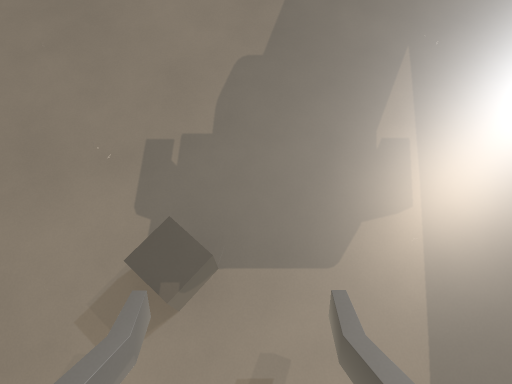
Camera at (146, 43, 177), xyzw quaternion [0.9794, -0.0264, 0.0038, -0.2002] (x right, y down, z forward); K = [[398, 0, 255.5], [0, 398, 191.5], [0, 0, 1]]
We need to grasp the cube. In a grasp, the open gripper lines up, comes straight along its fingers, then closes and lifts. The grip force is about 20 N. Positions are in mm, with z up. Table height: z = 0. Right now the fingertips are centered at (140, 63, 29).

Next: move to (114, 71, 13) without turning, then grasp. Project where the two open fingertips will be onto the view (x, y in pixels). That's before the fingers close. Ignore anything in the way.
(95, 292) and (255, 292)

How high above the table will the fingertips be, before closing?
13 mm

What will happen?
It slips out as the fingers close.

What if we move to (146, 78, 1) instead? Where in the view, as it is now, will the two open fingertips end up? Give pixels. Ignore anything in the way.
(179, 276) and (327, 276)

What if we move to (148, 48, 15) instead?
(178, 348) and (349, 347)

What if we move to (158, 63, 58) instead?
(186, 287) and (407, 287)
